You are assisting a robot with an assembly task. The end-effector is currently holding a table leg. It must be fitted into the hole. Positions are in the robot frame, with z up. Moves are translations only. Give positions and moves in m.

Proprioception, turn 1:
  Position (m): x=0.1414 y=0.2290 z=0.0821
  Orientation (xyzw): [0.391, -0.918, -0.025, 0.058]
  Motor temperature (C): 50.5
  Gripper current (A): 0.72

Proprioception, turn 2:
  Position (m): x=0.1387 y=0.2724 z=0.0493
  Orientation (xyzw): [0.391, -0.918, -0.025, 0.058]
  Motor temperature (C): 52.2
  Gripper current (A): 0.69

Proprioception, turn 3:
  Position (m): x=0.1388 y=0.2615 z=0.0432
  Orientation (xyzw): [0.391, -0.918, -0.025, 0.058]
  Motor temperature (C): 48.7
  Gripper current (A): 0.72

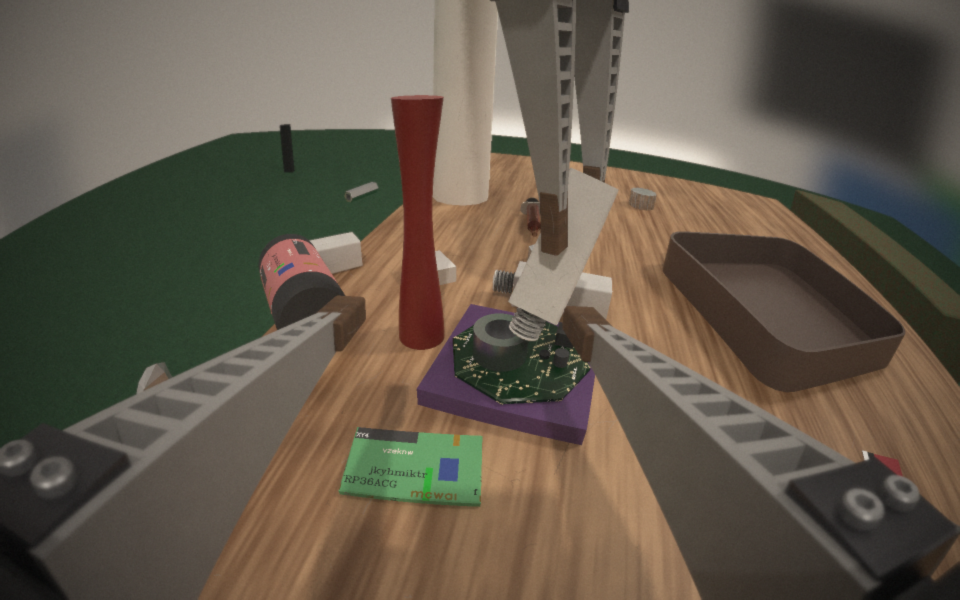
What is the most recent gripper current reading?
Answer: 0.72 A
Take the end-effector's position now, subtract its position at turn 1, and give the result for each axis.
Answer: x=-0.0026 y=0.0325 z=-0.0389
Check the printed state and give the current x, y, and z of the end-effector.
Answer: x=0.1388 y=0.2615 z=0.0432
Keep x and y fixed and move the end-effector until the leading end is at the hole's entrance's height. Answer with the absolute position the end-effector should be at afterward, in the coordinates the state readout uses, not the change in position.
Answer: x=0.1388 y=0.2615 z=0.0382
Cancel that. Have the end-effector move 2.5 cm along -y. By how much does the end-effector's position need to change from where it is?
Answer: x=0.0000 y=-0.0250 z=0.0000
